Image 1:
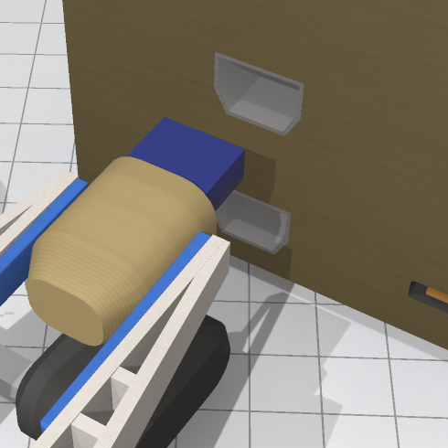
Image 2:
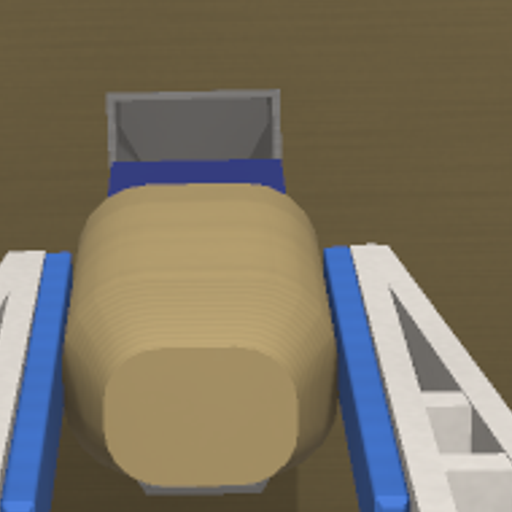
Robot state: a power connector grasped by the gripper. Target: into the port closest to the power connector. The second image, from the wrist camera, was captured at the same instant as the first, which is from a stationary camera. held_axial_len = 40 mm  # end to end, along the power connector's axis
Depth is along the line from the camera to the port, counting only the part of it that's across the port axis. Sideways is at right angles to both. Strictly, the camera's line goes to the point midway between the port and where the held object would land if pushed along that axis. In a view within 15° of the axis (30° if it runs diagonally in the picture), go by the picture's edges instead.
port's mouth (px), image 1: [257, 96]
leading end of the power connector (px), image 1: [204, 156]
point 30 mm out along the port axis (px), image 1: [166, 197]
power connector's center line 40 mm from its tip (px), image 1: [64, 312]
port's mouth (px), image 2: [194, 152]
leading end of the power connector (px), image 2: [197, 215]
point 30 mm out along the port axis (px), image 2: [197, 264]
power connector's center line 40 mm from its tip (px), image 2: [200, 416]
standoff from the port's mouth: 18.3 mm
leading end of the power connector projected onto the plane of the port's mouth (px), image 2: [195, 151]
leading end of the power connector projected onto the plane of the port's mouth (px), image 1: [257, 96]
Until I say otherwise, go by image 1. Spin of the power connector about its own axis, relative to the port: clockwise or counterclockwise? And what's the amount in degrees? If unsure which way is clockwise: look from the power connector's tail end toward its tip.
0 degrees
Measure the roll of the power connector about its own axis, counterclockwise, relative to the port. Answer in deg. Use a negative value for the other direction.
0
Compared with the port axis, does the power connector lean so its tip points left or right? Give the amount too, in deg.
0 degrees
